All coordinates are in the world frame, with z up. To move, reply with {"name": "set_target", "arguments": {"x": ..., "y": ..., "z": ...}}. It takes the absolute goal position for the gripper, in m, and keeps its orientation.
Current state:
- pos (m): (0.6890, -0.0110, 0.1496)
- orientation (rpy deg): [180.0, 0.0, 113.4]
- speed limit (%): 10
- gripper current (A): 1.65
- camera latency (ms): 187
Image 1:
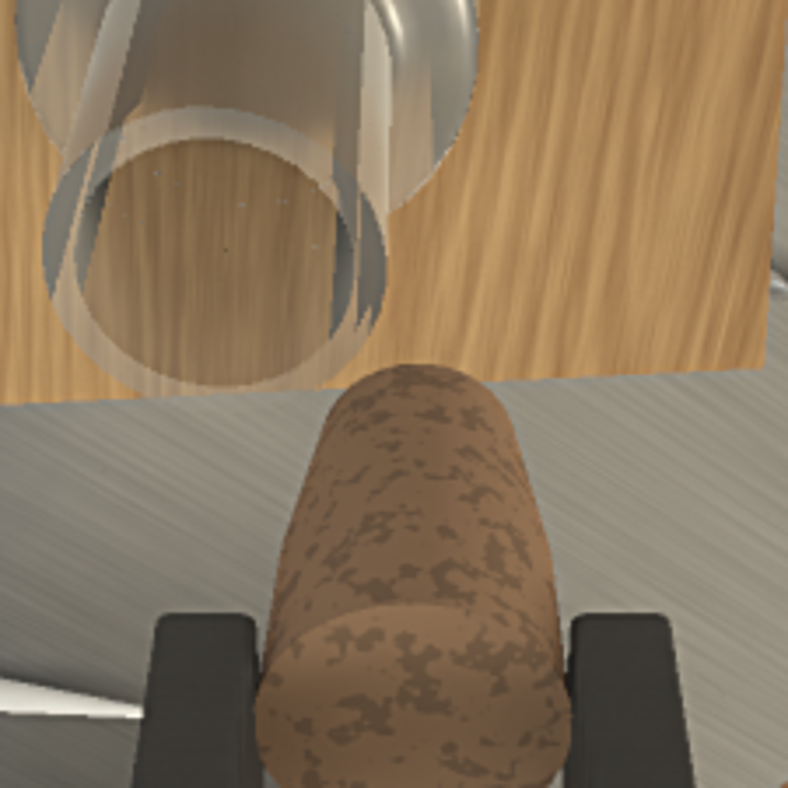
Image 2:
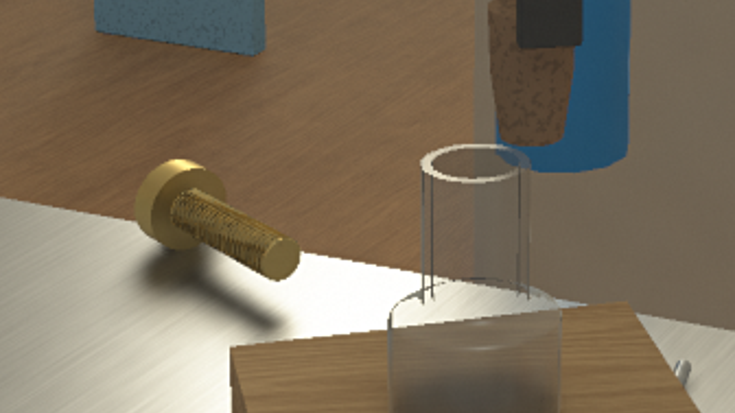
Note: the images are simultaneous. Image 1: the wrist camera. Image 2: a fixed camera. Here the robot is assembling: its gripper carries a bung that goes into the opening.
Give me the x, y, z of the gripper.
(0.6890, -0.0110, 0.1496)
